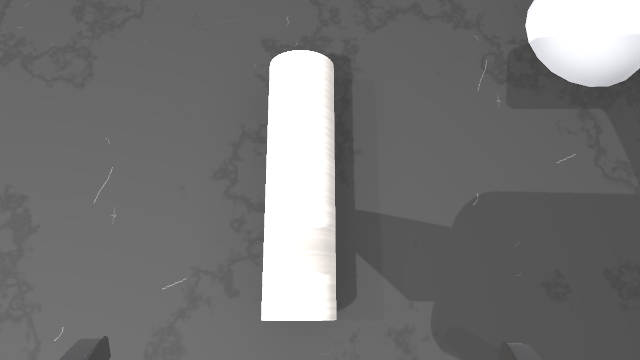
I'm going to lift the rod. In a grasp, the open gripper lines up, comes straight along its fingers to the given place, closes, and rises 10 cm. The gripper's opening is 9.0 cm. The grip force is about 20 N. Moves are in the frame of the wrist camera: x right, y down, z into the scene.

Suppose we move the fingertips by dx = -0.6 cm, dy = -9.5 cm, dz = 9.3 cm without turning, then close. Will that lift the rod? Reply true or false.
false

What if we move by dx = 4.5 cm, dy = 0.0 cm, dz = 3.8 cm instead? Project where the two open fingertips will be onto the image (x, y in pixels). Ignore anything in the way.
(311, 301) and (594, 305)

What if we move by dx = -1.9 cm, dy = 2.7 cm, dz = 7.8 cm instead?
(152, 340) and (374, 343)

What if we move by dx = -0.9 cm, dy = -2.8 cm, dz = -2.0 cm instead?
(6, 232) and (493, 241)

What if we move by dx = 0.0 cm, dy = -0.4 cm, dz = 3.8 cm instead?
(167, 287) and (450, 292)

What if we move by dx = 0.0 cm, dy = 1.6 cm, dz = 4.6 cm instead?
(174, 342) and (443, 346)

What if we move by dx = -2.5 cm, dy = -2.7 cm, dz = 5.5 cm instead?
(112, 211) and (366, 216)

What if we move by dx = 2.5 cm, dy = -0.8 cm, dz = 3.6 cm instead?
(244, 276) and (532, 281)
